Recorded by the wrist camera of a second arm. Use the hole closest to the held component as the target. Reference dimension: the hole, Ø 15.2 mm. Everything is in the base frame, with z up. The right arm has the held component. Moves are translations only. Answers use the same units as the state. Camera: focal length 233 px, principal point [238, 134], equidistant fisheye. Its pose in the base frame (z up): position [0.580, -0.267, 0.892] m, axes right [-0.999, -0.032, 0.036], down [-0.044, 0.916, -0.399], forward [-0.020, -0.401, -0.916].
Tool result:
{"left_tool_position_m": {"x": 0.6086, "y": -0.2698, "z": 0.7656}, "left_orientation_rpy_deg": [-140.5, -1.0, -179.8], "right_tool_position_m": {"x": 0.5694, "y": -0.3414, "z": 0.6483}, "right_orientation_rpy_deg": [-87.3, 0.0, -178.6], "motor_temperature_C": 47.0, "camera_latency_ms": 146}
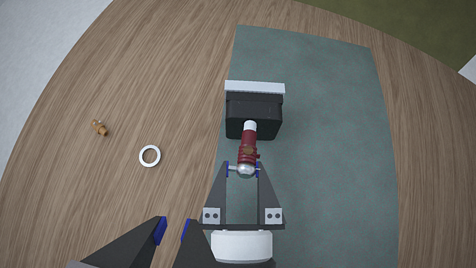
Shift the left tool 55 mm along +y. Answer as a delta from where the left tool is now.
{"x": 0.0000, "y": 0.0550, "z": 0.0000}
